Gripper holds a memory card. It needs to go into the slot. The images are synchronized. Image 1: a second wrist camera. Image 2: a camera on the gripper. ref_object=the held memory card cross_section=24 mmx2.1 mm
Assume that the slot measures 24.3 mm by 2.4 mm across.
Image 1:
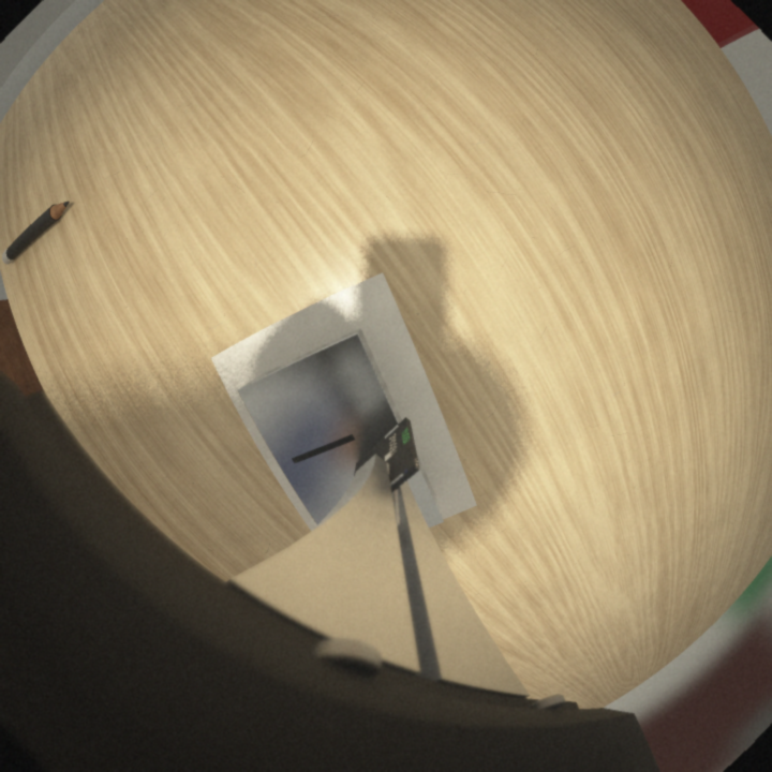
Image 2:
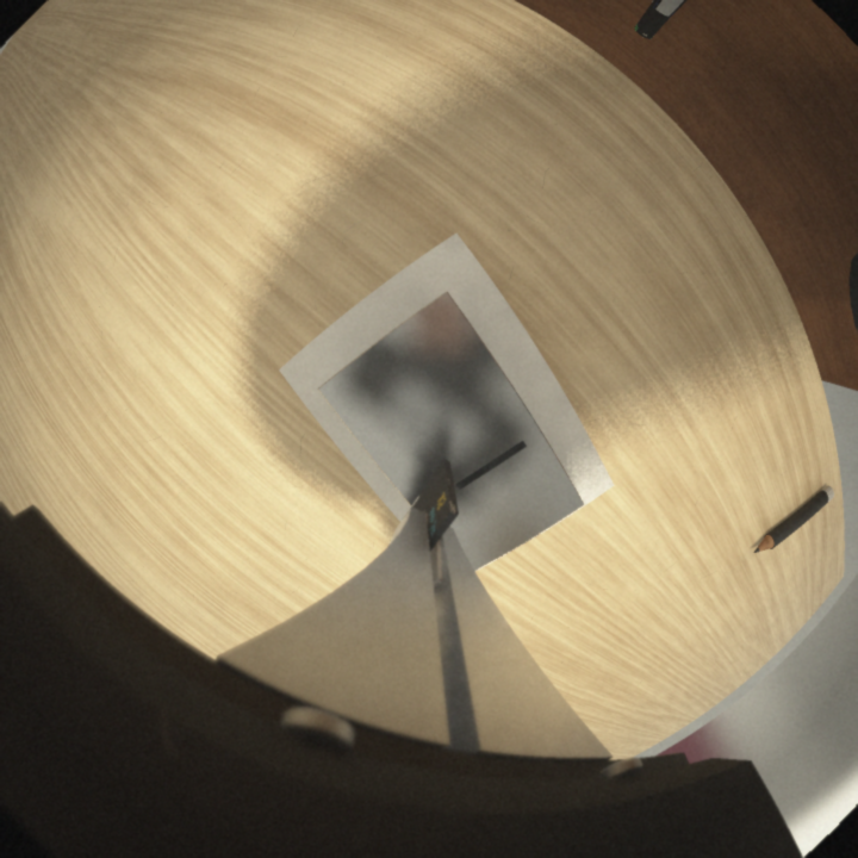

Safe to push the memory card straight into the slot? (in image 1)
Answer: No. Twist the memory card 22 degrees clockwise, as seen from its tail end. Shift the memory card 19.9 mm to the left and 6.9 mm further from the camera. Then slide it straight in.
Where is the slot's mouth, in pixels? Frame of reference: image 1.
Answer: [322, 449]
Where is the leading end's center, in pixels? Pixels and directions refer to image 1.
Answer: [382, 442]
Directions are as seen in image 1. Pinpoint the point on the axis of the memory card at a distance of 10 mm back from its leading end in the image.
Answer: [382, 456]
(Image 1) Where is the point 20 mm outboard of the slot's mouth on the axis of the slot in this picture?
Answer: [312, 478]
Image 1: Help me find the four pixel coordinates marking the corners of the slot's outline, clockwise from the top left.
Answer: [291, 458], [352, 433], [355, 439], [294, 463]
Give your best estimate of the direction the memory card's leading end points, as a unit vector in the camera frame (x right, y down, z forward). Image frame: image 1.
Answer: [0.00, -0.25, 0.97]
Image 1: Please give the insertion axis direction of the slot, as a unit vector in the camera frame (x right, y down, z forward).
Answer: [-0.04, -0.24, 0.97]
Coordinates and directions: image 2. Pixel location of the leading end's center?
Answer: [425, 491]
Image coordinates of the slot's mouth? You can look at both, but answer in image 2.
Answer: [491, 465]
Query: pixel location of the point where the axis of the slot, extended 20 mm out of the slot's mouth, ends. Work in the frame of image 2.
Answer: [501, 496]
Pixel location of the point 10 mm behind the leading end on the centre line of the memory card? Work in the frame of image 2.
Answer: [425, 506]
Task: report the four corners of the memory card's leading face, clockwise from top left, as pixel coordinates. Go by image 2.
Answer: [444, 457], [450, 461], [408, 521], [402, 518]
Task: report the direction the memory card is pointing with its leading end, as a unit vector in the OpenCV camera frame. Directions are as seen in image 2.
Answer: [0.00, -0.25, 0.97]
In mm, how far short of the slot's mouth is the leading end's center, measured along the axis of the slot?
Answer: 1.7 mm
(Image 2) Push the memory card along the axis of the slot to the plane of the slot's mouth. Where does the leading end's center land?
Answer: [425, 488]
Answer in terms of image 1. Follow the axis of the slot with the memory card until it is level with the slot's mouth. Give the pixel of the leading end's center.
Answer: [382, 440]
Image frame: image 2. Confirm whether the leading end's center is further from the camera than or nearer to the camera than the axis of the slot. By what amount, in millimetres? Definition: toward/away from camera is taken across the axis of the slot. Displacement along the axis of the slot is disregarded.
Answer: further, 5.2 mm
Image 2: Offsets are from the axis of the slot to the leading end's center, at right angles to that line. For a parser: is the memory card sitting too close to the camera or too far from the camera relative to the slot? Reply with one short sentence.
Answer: It is too far from the camera.
